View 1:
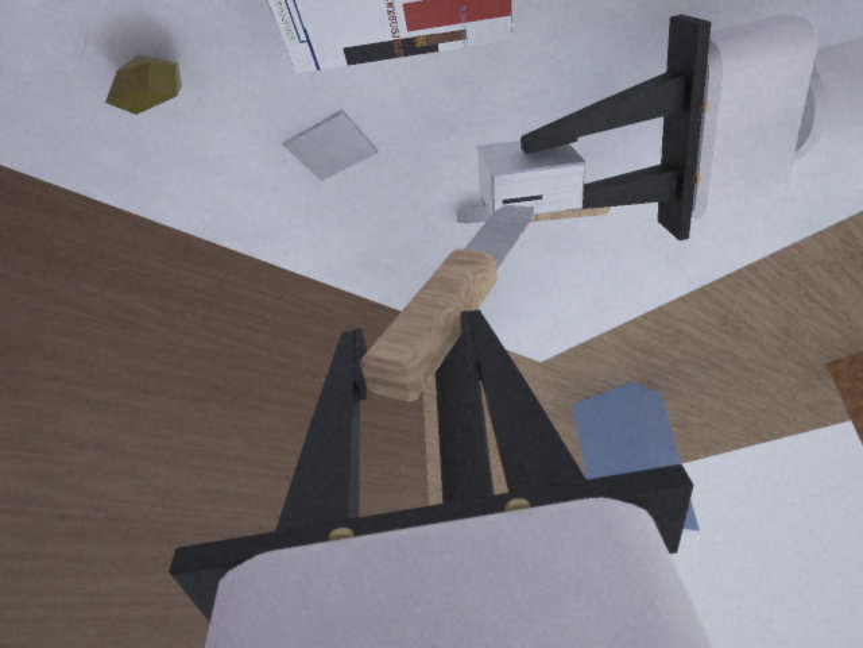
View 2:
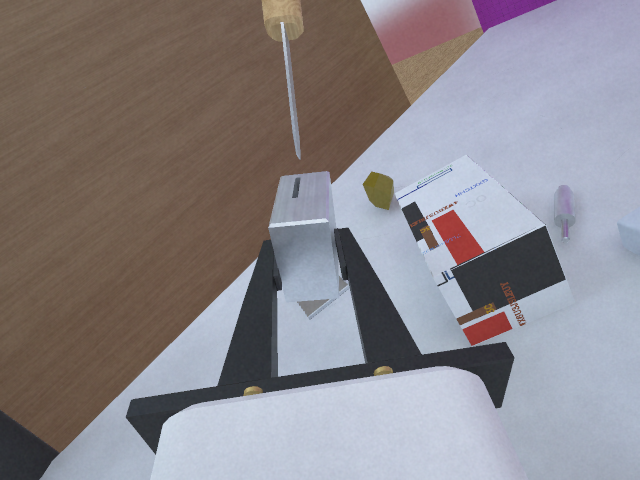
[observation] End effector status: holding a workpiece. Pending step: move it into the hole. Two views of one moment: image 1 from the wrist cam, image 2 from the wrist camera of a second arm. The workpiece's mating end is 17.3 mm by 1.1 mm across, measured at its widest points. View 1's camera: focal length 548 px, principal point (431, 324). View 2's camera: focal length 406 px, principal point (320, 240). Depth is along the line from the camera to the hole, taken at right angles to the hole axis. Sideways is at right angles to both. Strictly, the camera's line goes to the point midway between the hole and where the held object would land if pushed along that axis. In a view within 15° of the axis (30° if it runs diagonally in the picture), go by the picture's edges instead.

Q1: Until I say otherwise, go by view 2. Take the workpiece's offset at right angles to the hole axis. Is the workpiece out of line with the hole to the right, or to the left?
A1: right
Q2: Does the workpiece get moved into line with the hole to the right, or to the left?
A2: left
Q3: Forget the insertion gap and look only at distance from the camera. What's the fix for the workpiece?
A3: Move it toward the camera.
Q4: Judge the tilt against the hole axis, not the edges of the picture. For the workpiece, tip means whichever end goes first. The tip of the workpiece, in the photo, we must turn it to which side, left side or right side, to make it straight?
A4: right
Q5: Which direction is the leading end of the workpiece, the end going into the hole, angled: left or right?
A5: left
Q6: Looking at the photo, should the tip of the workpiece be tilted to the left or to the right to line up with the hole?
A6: To the right.
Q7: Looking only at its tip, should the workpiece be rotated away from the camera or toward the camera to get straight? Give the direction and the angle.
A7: Away from the camera, 31°
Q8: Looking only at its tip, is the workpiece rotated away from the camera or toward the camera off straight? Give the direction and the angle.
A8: Toward the camera, 31°
